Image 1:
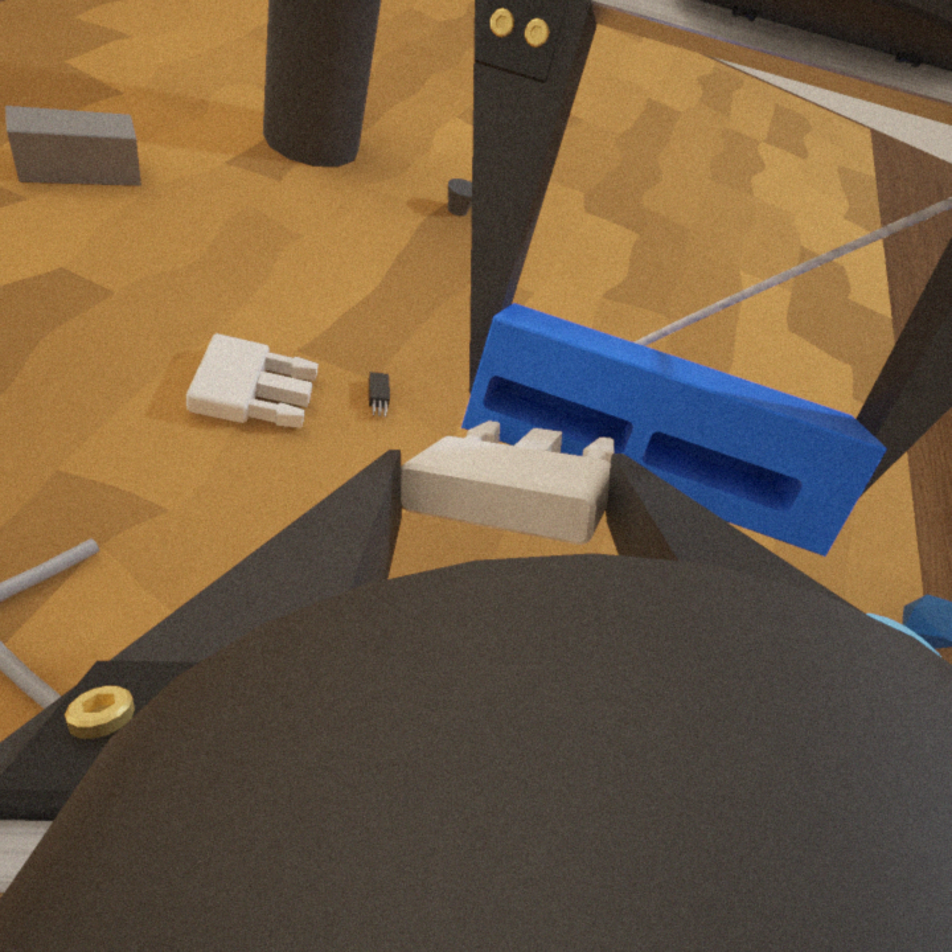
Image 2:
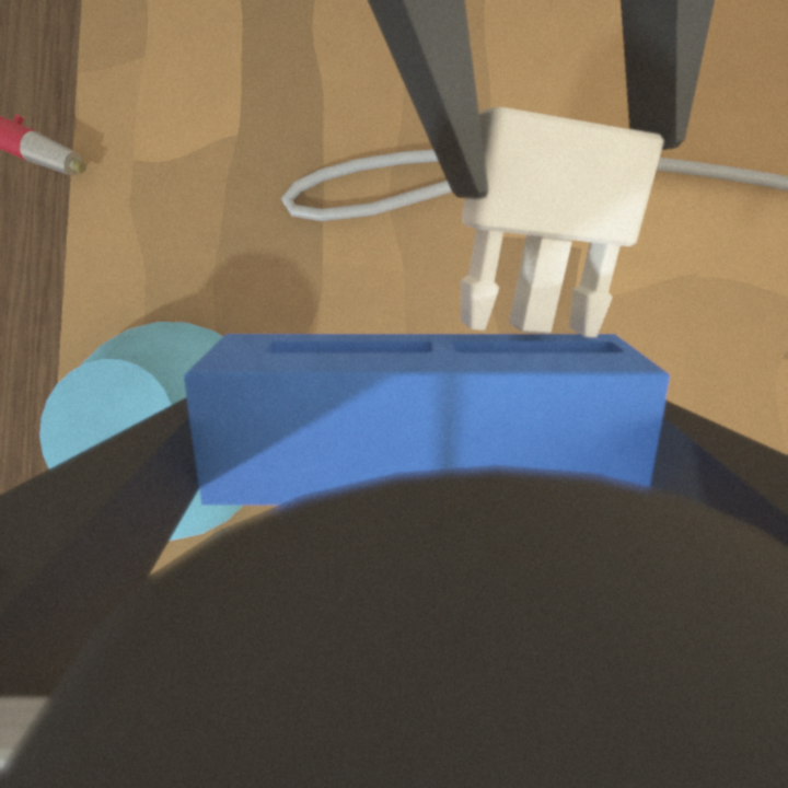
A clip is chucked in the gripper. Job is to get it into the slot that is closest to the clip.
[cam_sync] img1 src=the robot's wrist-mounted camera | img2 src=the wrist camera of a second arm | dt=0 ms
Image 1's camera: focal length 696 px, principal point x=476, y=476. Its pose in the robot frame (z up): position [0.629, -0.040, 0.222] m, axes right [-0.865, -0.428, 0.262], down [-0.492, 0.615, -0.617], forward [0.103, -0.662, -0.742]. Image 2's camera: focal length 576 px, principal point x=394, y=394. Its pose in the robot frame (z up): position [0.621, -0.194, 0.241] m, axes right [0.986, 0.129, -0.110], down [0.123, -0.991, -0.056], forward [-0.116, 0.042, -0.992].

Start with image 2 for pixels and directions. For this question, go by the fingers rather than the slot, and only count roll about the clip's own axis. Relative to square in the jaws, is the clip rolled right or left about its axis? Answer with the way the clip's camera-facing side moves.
left

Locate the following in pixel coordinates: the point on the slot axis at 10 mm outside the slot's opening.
x=540, y=303

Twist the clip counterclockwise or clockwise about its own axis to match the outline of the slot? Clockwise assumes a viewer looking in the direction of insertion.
clockwise

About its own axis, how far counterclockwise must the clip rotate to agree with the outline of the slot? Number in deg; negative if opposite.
-14

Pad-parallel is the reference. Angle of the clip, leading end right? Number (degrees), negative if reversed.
-19

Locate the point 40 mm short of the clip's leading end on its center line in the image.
x=568, y=147

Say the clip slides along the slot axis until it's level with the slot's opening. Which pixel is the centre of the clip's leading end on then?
x=528, y=337

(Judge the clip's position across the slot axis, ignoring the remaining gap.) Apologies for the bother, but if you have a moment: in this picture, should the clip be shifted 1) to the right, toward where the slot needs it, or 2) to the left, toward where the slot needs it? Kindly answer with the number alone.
1

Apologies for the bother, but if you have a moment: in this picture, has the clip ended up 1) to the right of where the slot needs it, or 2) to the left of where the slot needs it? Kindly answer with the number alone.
2

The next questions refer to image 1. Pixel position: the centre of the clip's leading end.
x=547, y=444

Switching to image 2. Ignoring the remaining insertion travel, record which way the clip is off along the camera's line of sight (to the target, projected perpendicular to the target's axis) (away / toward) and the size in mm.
Away, 7 mm

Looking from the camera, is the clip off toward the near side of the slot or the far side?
Far side

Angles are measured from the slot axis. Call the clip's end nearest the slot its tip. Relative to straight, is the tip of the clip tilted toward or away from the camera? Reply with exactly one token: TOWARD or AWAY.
TOWARD

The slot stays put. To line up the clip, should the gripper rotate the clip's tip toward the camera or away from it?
Rotate the tip 2° away from the camera.

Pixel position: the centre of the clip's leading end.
x=529, y=328

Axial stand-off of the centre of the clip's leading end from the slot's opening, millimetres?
2 mm

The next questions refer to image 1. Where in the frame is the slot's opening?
x=556, y=414

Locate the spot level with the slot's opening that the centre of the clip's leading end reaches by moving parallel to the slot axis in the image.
x=548, y=441

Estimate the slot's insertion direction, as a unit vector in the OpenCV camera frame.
[0.22, -0.34, 0.91]

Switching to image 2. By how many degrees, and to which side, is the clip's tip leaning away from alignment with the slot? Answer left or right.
7 degrees, left

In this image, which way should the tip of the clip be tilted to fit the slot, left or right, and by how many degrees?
Right, 7 degrees

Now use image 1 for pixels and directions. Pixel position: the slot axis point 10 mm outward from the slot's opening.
x=551, y=425

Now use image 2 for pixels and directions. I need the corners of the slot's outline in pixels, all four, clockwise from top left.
x=451, y=341, x=612, y=341, x=626, y=352, x=455, y=352

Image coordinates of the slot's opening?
x=536, y=346

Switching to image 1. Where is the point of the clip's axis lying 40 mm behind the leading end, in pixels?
x=498, y=496
